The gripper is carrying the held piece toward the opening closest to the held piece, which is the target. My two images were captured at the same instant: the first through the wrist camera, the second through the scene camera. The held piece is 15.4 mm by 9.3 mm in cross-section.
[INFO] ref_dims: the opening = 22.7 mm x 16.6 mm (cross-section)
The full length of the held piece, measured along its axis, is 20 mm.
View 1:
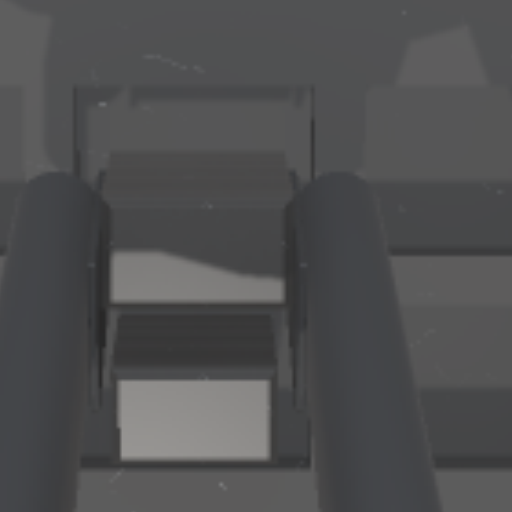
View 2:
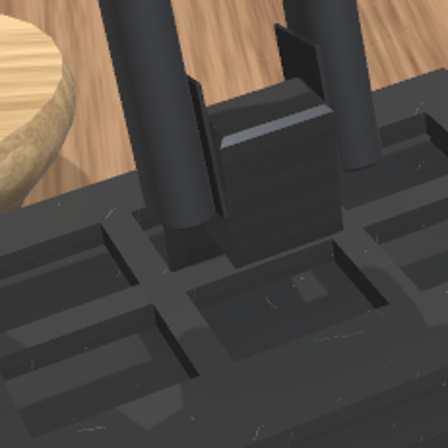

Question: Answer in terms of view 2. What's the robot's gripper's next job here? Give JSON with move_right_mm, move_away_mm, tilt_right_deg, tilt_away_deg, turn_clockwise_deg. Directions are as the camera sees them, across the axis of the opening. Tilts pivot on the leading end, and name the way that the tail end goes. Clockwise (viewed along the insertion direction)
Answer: {"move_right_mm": 0.5, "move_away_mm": -0.5, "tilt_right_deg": 0, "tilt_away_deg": 0, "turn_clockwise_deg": 0}
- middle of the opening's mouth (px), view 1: [194, 172]
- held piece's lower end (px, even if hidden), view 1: [197, 201]
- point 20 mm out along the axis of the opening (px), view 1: [194, 218]
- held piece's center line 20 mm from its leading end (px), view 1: [197, 254]
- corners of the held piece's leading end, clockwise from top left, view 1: [120, 159], [274, 159], [273, 242], [121, 242]
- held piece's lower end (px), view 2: [275, 235]
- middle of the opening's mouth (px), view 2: [285, 297]
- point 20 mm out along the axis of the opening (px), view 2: [272, 176]
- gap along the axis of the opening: 10.1 mm
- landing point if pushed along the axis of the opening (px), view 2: [281, 295]
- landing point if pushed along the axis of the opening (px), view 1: [197, 178]
